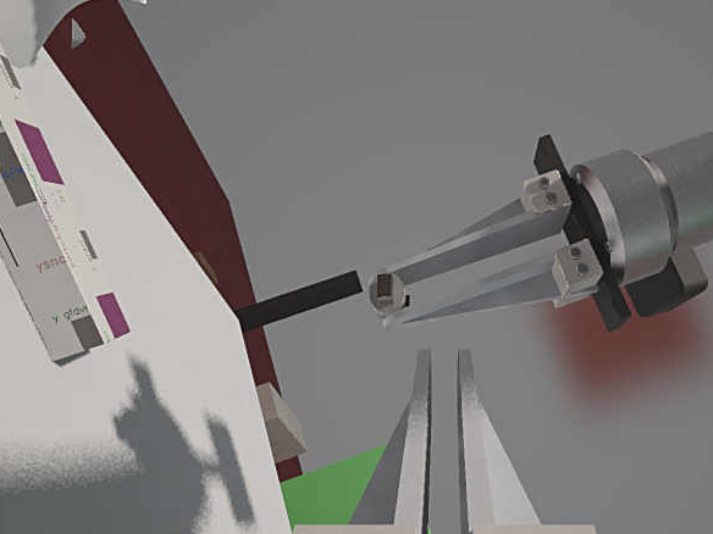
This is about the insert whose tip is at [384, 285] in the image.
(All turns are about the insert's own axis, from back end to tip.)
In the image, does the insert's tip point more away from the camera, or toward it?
toward

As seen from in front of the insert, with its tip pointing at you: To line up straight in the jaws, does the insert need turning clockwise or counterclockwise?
counterclockwise
